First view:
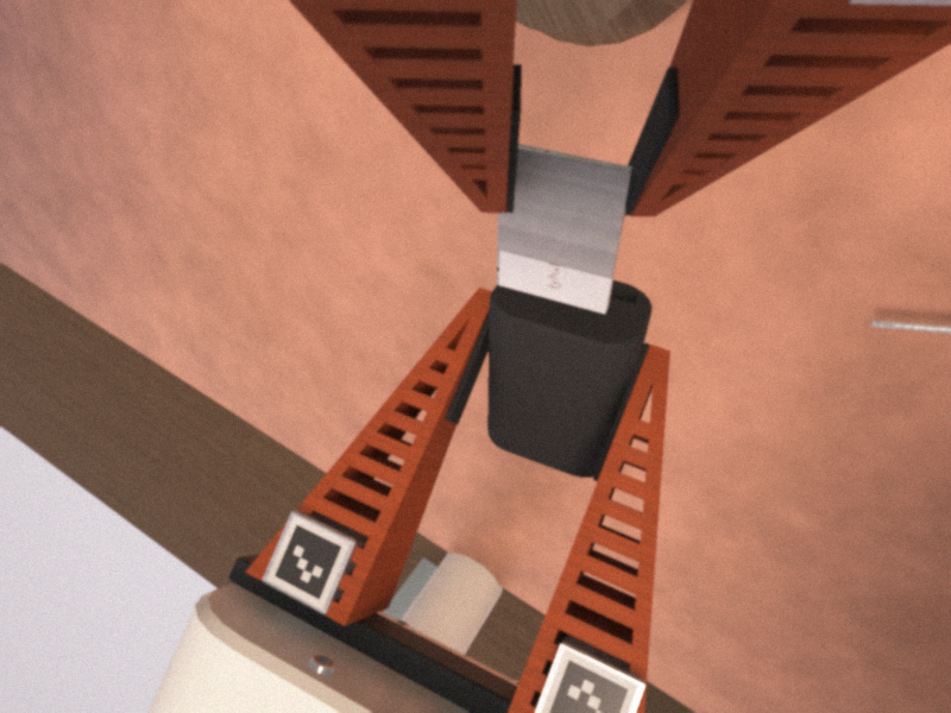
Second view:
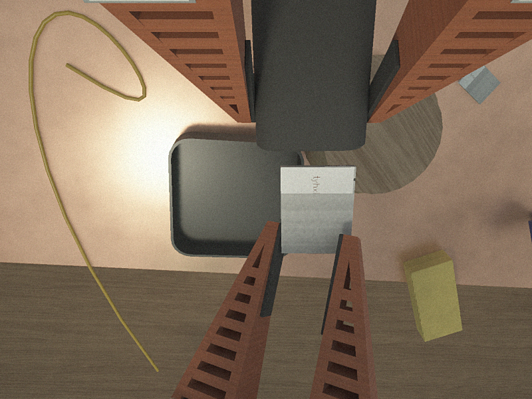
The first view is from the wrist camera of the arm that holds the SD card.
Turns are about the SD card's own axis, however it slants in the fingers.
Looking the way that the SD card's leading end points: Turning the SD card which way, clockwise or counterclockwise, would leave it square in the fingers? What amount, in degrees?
Counterclockwise, 21.4°
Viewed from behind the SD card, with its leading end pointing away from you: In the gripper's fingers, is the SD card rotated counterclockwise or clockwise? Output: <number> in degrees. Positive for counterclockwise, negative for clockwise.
-21.4
